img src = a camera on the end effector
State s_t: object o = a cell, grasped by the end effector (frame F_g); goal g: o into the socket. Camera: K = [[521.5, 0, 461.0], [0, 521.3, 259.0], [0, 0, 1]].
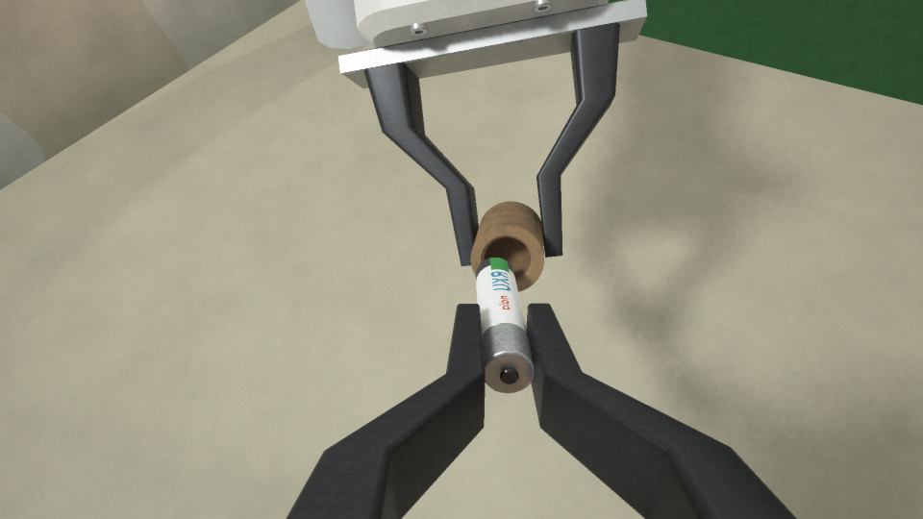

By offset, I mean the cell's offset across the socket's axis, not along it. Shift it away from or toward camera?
Toward
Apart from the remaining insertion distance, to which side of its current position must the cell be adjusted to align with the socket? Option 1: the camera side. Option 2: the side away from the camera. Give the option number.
1
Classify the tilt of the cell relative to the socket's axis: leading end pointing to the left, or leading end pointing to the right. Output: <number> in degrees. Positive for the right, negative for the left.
-8
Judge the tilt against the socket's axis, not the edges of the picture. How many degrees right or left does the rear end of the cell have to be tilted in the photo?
8° left.
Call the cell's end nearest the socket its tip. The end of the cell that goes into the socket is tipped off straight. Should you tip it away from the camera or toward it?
away
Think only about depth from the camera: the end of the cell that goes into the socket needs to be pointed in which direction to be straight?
Away from the camera
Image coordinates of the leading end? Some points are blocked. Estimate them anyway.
[494, 274]
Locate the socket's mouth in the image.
[507, 260]
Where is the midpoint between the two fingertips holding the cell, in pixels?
[502, 330]
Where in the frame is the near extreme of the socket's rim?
[510, 238]
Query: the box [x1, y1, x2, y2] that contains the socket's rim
[483, 238, 530, 281]
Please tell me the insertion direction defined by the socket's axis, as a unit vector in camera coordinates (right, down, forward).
[0.13, -0.38, 0.92]
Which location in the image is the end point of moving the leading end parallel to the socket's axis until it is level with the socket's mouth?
[495, 269]
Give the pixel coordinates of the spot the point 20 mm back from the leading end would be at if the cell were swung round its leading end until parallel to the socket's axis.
[488, 307]
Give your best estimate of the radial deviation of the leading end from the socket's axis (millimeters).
4.4
